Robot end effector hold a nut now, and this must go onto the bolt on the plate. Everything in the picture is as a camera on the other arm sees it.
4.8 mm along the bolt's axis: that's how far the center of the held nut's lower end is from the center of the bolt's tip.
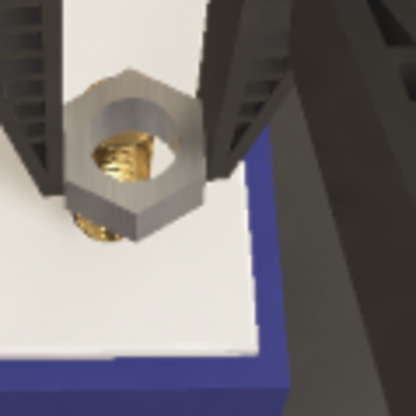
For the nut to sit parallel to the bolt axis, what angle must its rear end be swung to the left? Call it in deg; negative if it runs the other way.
-2
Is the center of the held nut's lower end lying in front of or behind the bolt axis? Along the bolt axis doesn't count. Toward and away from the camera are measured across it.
In front
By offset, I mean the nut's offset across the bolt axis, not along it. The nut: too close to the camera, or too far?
Too close
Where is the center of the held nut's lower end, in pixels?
[132, 171]
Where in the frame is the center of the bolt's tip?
[117, 111]
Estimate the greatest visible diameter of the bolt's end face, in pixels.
80 px
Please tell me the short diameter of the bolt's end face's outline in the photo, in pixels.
71 px
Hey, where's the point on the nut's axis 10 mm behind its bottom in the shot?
[133, 139]
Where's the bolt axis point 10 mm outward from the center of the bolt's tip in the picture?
[120, 78]
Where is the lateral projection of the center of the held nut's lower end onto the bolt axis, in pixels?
[118, 95]
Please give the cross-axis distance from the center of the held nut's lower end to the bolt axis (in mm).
12.0 mm
